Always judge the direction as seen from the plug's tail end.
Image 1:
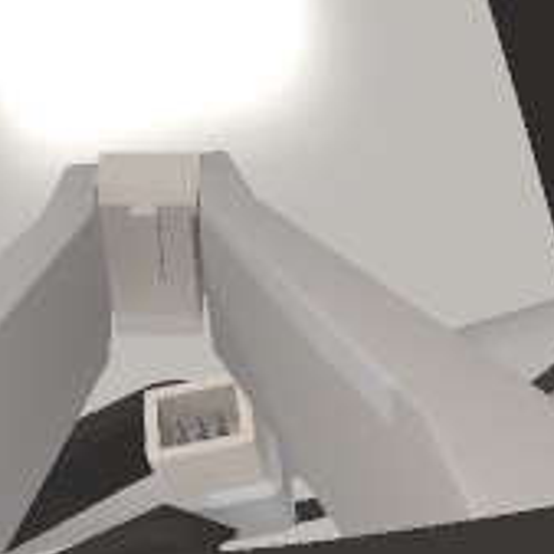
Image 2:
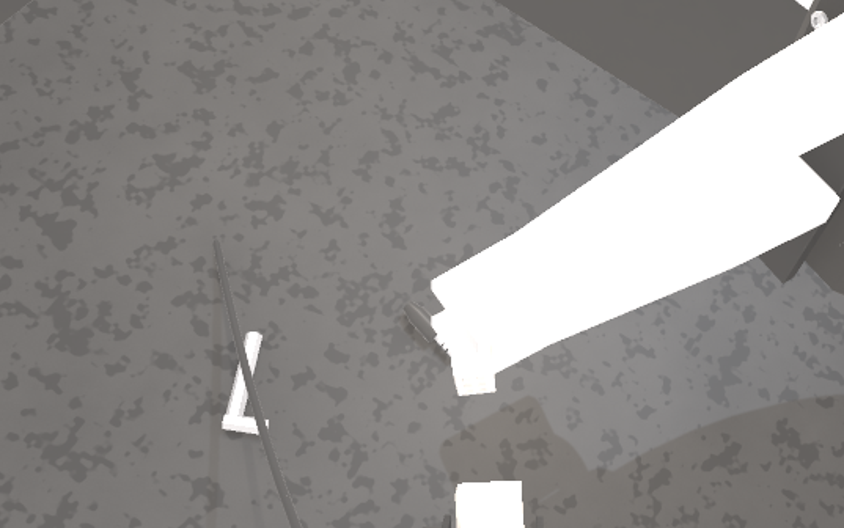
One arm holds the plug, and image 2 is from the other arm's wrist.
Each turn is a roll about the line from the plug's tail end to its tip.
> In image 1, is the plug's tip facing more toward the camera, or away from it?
Away

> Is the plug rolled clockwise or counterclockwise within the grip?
Clockwise

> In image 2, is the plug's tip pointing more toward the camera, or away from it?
Toward
